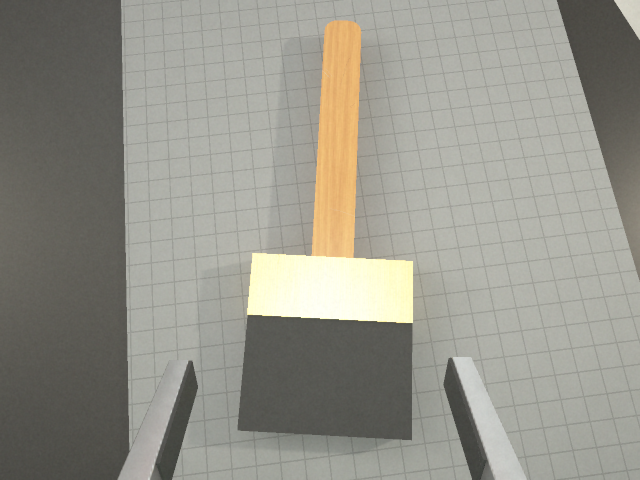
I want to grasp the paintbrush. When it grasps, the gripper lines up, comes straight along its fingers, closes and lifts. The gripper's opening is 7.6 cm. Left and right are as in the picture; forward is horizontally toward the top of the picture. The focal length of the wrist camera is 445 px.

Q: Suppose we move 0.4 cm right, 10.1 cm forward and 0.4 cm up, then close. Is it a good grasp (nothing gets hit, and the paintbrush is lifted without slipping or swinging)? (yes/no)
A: no

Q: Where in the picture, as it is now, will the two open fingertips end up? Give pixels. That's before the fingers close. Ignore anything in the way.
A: (223, 73) and (441, 71)

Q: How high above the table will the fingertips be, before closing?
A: 6.2 cm

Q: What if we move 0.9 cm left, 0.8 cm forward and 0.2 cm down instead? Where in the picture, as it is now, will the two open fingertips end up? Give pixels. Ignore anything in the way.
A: (170, 345) and (413, 342)

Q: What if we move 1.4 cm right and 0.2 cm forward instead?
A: (242, 367) and (491, 365)

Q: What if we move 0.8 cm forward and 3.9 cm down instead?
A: (223, 346) and (417, 344)

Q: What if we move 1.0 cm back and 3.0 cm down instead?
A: (216, 396) and (425, 394)

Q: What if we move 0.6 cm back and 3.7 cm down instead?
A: (221, 384) and (420, 382)

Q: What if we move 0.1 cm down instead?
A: (196, 373) and (444, 371)
